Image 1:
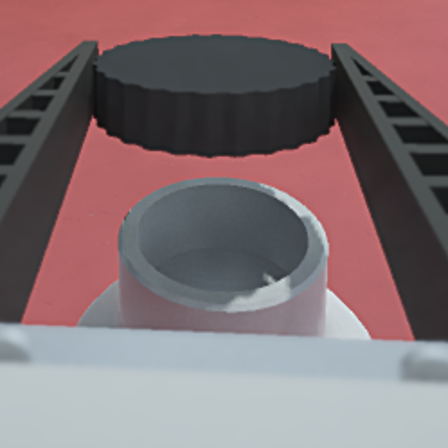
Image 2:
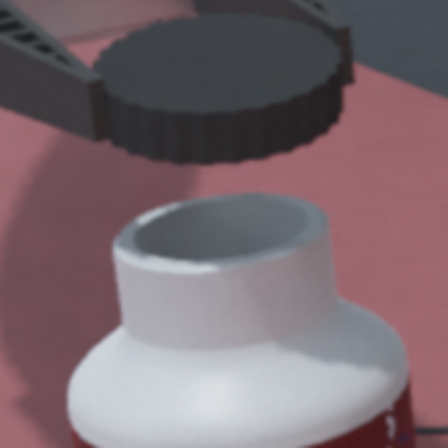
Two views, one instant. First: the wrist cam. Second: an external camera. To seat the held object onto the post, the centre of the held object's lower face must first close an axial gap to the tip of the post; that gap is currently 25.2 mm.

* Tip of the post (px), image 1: (221, 231)
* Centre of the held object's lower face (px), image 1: (213, 112)
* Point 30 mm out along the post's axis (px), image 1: (221, 96)
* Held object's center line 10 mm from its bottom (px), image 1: (212, 64)
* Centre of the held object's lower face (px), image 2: (220, 111)
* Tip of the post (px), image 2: (221, 228)
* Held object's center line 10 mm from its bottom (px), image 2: (217, 65)
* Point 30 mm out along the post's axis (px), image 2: (204, 86)
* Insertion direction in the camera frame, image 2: [0.06, 0.95, 0.29]
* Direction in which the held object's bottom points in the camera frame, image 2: [-0.02, 0.91, 0.40]
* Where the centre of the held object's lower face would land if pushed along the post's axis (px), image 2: (234, 230)
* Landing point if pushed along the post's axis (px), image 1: (213, 222)
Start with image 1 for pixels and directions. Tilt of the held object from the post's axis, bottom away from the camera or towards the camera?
Towards
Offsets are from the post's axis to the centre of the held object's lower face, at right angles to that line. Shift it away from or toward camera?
Toward
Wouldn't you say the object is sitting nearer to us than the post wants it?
No
